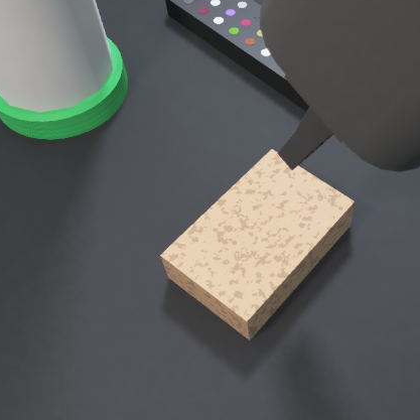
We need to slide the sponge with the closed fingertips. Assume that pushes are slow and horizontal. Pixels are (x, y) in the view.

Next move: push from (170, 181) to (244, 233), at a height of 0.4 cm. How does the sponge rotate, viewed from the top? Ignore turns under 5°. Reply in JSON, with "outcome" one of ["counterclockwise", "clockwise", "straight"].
{"outcome": "straight"}
